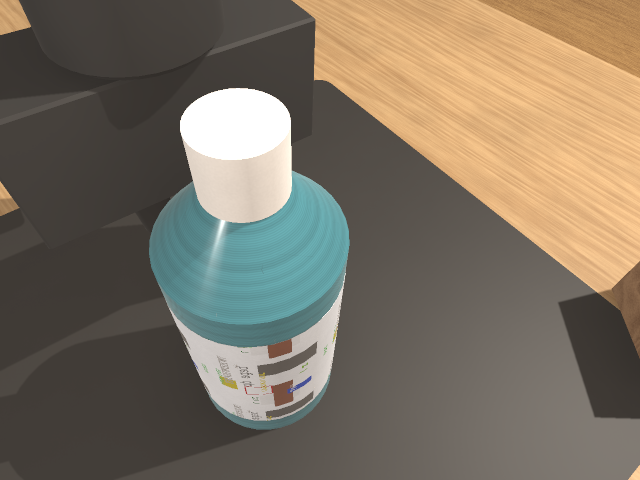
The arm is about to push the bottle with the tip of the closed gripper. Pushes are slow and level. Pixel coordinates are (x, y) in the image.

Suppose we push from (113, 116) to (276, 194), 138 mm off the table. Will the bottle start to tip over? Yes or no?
Yes
